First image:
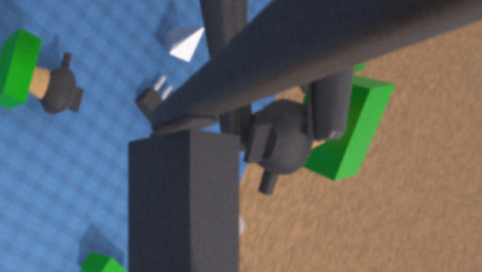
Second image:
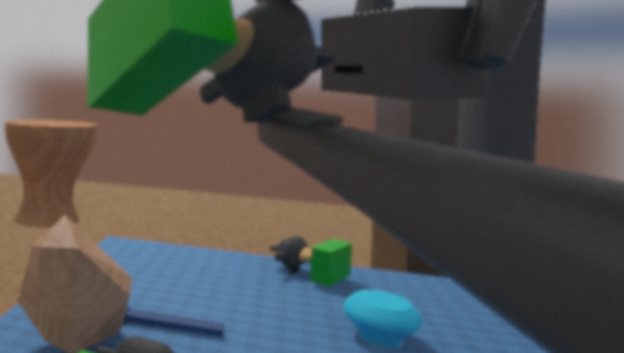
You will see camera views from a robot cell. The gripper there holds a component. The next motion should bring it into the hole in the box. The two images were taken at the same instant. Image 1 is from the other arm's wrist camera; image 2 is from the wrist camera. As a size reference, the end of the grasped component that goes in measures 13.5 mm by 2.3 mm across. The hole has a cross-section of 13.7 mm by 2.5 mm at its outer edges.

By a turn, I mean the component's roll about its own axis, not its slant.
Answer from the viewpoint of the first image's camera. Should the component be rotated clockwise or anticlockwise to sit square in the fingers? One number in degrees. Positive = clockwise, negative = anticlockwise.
-26

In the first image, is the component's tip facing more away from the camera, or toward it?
toward

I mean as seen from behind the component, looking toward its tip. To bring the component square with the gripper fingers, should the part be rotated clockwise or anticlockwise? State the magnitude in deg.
26 degrees clockwise
